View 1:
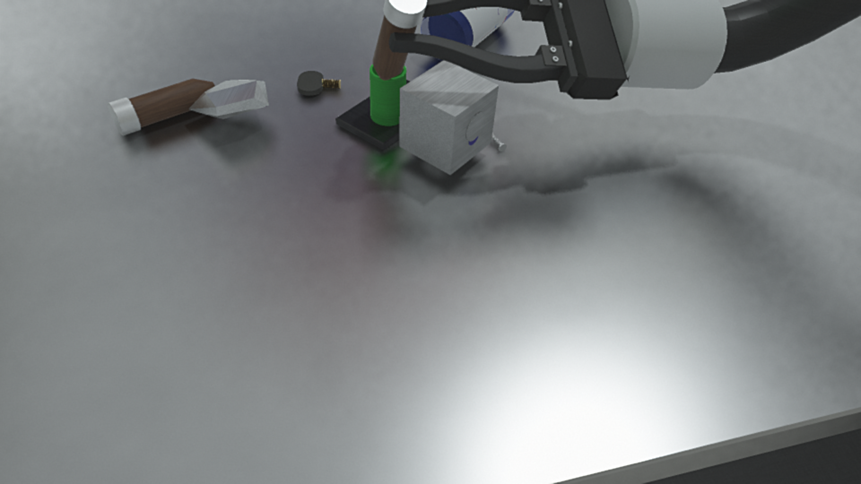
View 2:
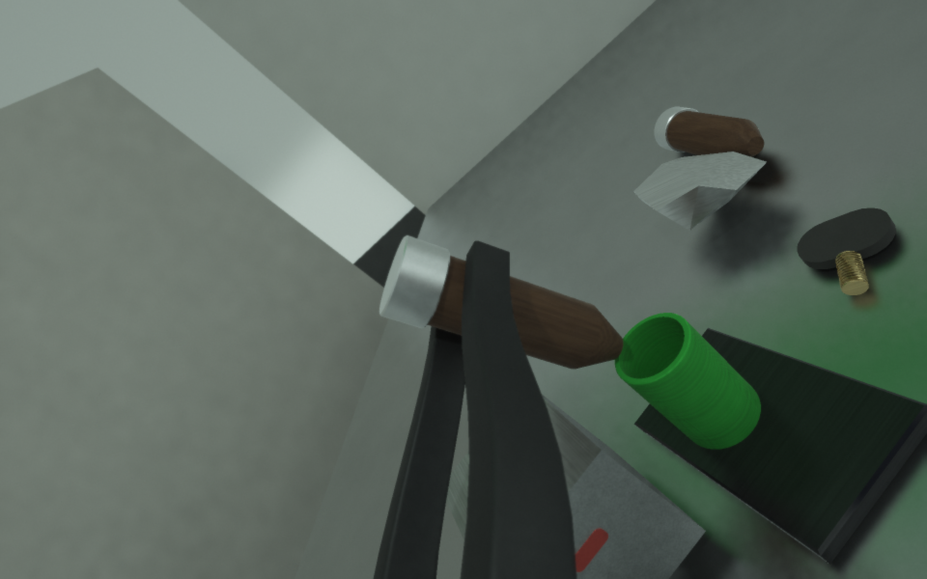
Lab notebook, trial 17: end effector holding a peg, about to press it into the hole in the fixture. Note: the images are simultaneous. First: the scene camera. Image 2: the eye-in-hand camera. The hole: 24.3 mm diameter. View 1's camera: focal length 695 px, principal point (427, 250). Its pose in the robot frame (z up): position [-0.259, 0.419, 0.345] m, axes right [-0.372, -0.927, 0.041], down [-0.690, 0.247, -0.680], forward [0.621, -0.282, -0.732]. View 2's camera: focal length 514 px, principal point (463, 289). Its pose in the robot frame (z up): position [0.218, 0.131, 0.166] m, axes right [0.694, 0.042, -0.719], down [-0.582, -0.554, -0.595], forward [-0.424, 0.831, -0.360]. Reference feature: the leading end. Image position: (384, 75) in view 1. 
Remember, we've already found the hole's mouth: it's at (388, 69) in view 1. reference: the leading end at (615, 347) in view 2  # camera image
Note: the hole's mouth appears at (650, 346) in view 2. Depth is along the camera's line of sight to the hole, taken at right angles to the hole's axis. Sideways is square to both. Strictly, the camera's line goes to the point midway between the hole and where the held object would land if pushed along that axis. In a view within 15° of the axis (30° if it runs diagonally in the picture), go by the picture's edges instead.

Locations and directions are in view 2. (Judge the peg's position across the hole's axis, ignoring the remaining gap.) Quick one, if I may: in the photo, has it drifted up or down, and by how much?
Down, 8 mm
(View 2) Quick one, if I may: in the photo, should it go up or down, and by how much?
Up, 8 mm
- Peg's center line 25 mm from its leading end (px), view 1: (390, 53)
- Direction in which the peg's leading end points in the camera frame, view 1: [-0.24, 0.40, 0.89]
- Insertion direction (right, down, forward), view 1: [-0.04, 0.68, 0.73]
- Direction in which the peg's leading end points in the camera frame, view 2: [0.92, 0.30, 0.24]
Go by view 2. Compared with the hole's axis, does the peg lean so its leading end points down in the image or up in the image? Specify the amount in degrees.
21 degrees up
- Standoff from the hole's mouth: 2 mm
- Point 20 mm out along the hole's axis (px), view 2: (612, 311)
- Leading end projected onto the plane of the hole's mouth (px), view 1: (384, 78)
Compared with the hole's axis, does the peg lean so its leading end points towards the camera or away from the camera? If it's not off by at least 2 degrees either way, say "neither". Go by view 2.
Towards
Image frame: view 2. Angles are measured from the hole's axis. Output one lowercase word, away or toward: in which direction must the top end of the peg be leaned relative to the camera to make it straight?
toward
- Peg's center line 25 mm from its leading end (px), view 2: (551, 326)
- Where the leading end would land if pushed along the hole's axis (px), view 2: (619, 351)
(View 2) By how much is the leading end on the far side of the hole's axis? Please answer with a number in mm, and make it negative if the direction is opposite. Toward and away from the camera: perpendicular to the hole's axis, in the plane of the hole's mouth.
10
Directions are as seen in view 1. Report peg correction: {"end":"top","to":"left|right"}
{"end":"top","to":"left"}
